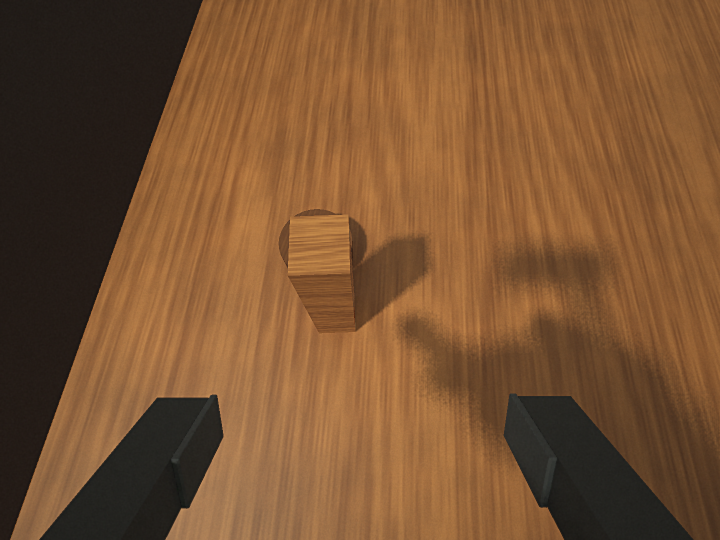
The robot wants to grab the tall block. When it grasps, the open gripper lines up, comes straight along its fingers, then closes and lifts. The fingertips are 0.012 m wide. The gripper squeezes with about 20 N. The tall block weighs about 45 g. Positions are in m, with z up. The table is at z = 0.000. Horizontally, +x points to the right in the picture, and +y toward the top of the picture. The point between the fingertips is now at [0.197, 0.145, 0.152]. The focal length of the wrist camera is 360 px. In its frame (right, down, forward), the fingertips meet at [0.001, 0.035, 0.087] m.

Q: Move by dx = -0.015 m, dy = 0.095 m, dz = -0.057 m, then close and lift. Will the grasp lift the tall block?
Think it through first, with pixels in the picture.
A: Open fingertips: [260, 205] and [401, 204]
Their height above the table: 0.094 m
Way in: clear.
The fingers overlap it by 0.027 m from their tips.
Width at the pads: 0.024 m
Once gripped, the pads press on it head-on.
Weight: about 45 g
Center of mass: [330, 287]
The pads can hold that.
Answer: Yes.

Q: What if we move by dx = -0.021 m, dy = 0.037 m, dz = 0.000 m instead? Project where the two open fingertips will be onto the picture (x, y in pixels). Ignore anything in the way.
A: [164, 275] and [410, 273]

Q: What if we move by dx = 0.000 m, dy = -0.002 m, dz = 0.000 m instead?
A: [219, 426] and [507, 425]

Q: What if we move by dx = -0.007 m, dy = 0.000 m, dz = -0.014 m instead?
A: [215, 415] and [462, 414]

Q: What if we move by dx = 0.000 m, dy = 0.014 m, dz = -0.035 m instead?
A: [263, 371] and [462, 370]

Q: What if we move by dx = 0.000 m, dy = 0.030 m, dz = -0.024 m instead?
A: [260, 317] and [465, 316]

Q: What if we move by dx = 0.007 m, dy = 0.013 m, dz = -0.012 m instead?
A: [267, 365] and [507, 364]

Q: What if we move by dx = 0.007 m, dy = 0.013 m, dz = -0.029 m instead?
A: [278, 372] and [487, 371]
